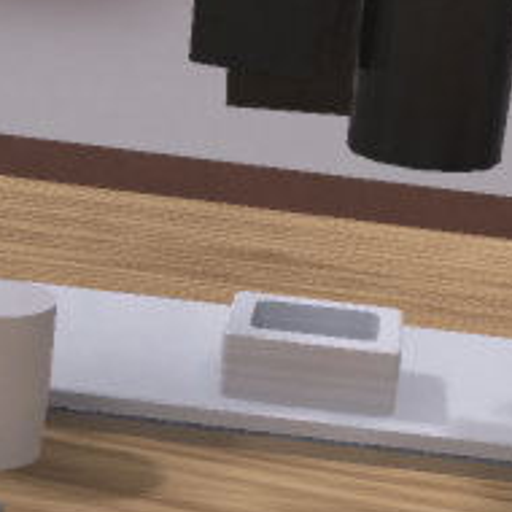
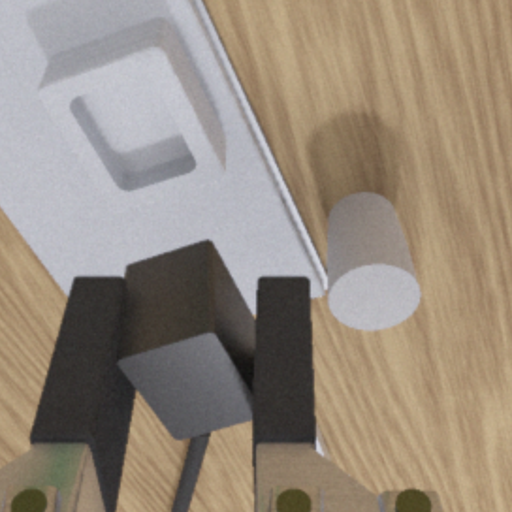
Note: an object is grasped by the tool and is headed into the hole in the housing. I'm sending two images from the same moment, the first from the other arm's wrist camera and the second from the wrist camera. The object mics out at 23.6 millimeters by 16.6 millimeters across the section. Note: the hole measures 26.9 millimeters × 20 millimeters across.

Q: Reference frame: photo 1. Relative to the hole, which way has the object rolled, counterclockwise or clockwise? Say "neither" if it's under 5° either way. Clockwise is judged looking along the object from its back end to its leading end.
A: neither
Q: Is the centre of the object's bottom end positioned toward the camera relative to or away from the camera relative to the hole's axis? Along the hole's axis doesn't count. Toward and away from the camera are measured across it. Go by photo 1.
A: toward
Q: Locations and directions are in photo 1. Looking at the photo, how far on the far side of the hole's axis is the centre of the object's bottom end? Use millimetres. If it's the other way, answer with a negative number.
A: -13
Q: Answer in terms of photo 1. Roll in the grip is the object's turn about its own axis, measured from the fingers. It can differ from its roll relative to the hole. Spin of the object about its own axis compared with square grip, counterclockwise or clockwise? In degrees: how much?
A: counterclockwise, 19°
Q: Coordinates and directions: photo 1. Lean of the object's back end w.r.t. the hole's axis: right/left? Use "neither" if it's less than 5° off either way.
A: neither
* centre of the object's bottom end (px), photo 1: (292, 102)
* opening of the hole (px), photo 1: (316, 319)
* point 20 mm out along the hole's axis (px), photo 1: (326, 227)
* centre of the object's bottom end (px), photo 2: (193, 295)
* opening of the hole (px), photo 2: (134, 136)
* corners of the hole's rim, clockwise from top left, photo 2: (64, 101), (148, 71), (200, 169), (121, 194)
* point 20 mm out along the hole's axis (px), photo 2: (123, 191)
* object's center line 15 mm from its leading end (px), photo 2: (193, 358)
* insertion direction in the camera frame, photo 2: [-0.02, -0.64, 0.76]
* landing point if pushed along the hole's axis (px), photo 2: (204, 150)
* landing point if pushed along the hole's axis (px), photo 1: (268, 334)
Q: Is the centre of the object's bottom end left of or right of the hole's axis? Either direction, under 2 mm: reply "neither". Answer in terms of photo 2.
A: right
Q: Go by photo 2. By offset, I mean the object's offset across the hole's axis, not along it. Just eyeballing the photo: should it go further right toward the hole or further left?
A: It should go further left.
